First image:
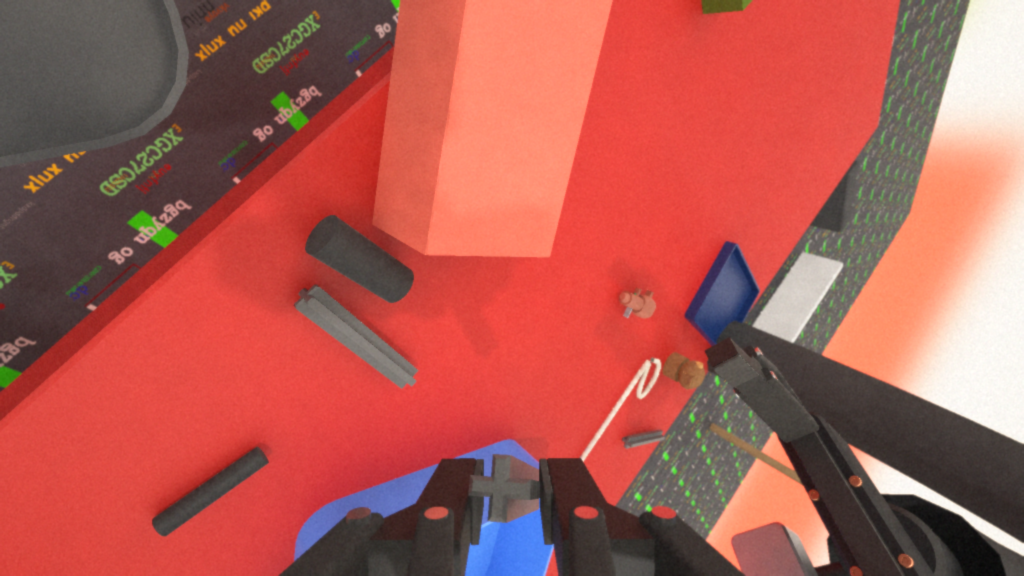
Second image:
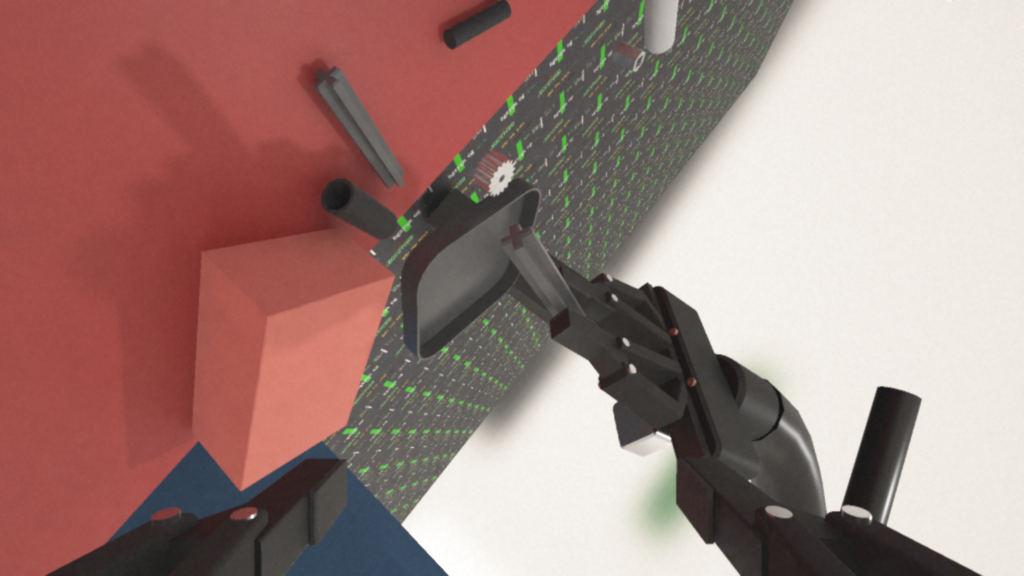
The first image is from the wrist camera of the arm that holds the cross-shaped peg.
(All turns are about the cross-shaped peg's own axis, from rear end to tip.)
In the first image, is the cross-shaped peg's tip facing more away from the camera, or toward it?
away
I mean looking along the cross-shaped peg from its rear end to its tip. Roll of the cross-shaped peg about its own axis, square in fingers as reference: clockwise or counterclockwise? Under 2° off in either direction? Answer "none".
clockwise
